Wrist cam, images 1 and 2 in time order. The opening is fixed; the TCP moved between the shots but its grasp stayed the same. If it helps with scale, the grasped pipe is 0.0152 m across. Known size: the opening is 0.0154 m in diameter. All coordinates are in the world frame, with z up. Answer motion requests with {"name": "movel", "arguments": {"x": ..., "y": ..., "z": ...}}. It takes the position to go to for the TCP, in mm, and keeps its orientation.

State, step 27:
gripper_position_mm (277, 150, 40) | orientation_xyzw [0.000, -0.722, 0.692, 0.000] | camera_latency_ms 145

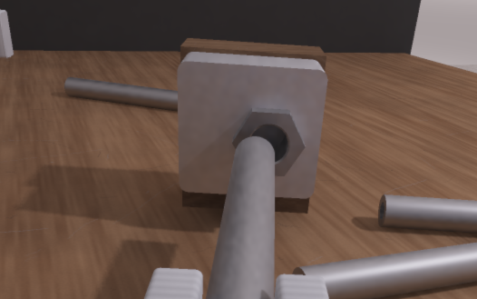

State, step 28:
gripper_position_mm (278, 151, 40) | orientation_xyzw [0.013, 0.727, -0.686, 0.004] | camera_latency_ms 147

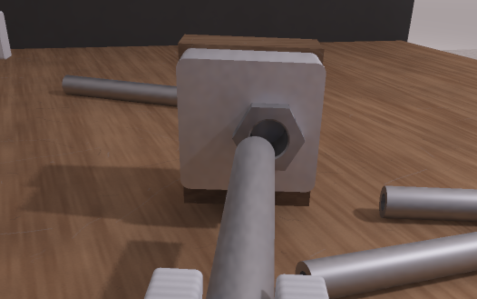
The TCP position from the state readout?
(278, 151, 40)
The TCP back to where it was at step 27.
{"name": "movel", "arguments": {"x": 277, "y": 150, "z": 40}}
